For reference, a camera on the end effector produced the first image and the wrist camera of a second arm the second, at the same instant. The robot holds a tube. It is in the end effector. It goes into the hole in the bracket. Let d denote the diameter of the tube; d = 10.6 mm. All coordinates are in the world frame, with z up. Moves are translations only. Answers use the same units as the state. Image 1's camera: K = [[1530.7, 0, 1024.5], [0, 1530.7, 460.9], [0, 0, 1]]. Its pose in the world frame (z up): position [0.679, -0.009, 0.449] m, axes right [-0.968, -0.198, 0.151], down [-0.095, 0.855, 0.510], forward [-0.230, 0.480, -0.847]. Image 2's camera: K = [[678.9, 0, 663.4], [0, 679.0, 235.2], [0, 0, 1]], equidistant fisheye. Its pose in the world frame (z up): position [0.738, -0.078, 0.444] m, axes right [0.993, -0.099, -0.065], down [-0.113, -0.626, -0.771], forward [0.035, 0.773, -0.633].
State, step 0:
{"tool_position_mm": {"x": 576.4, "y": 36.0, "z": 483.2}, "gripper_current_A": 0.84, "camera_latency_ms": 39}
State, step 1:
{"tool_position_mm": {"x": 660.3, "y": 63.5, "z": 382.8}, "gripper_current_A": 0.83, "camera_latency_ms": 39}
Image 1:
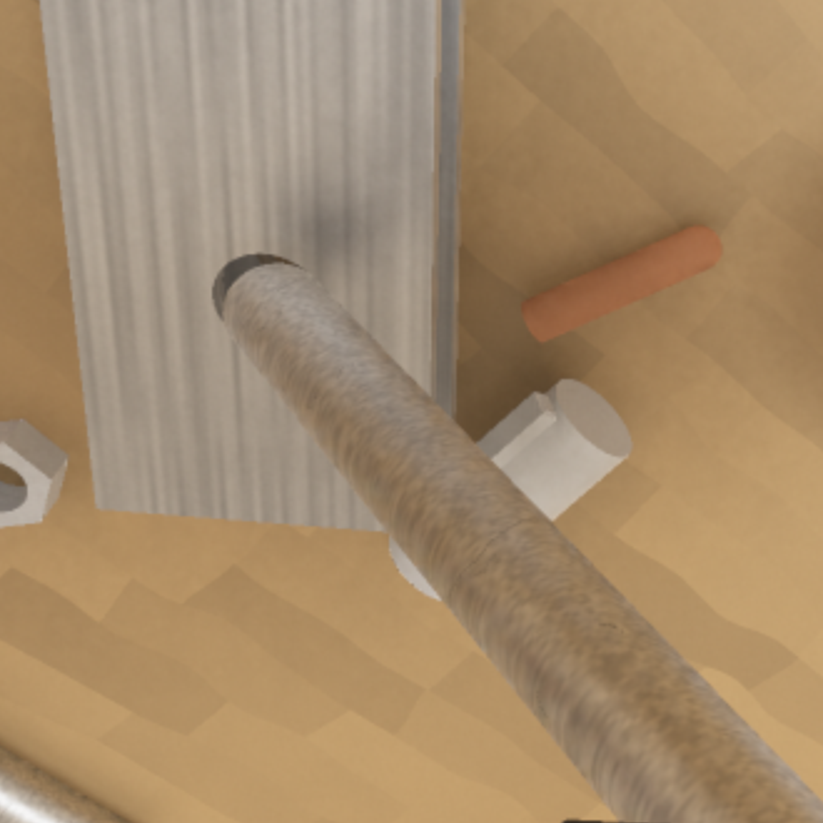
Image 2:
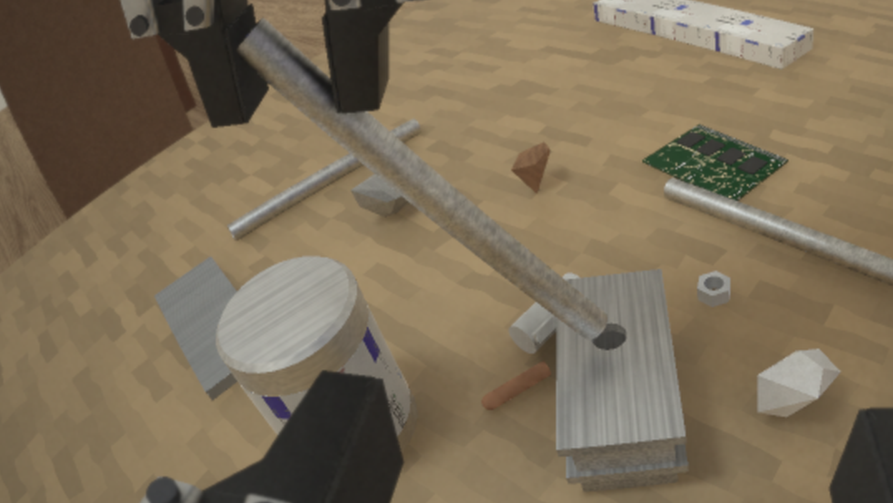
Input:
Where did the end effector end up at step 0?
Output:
{"x": 576.4, "y": 36.0, "z": 483.2}
